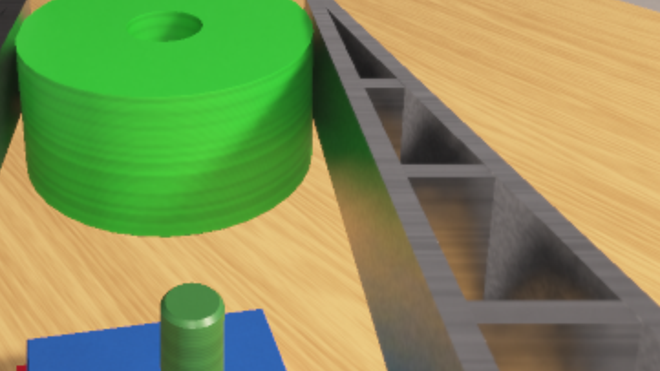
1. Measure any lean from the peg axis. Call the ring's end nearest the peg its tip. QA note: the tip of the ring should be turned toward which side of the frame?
Left

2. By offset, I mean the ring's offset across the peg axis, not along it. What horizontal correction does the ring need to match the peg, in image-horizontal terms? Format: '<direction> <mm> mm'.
right 3.2 mm

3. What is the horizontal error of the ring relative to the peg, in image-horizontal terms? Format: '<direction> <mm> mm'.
left 3.2 mm

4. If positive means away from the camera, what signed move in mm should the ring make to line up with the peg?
+2.3 mm

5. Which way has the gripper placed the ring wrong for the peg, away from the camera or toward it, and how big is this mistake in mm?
Toward the camera, 2.3 mm.

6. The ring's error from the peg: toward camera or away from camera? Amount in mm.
Toward camera, 2.3 mm.
